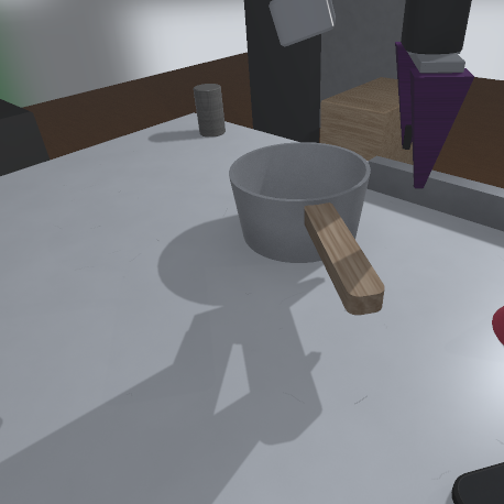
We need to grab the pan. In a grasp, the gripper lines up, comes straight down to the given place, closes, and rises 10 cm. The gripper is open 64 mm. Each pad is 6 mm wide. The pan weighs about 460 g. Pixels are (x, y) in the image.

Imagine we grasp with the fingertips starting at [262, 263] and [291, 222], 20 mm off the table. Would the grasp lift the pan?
Yes
